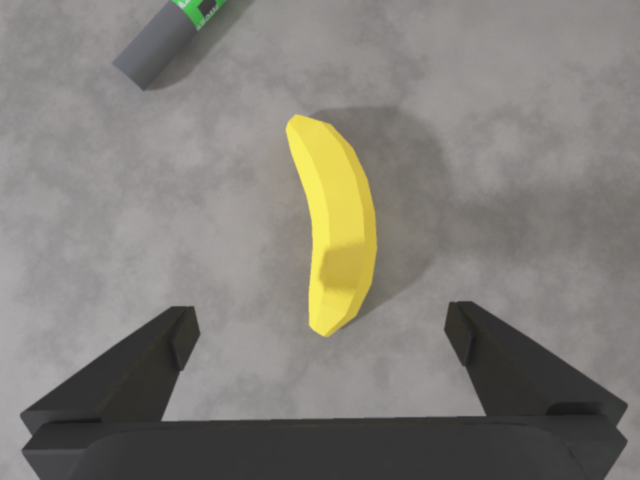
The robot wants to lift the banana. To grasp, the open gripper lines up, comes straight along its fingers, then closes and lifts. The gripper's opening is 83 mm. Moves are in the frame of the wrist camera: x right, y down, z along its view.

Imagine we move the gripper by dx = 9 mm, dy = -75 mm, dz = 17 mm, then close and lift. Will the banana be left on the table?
Yes.

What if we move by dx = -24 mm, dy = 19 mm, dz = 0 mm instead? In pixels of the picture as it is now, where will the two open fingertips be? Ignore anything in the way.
(125, 376) and (373, 372)

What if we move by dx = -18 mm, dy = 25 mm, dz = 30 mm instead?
(182, 358) and (375, 355)

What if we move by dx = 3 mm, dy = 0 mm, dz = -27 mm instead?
(168, 347) and (503, 342)

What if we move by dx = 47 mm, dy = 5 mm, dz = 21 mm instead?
(335, 318) and (543, 315)

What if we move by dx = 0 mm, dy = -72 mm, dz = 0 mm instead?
(198, 105) and (445, 101)

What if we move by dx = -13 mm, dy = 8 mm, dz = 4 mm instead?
(164, 340) and (402, 336)

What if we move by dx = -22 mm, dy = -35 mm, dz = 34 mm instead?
(176, 220) and (364, 217)

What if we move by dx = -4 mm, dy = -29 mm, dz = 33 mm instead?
(217, 235) and (405, 232)
